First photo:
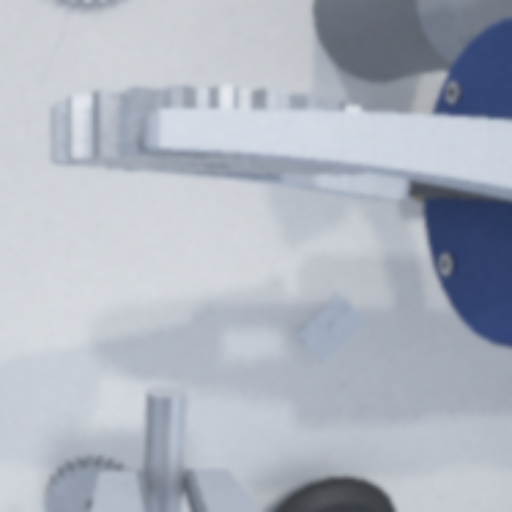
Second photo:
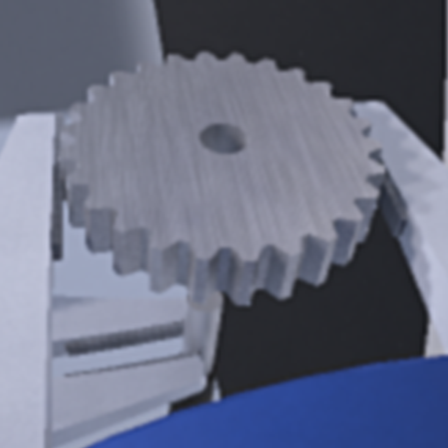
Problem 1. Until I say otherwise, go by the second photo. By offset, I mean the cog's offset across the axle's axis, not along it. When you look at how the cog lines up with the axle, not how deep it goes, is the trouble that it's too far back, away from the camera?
No

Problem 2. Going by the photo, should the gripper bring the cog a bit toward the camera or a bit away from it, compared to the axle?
A bit away from the camera, 6.2 mm.

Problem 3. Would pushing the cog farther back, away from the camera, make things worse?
No
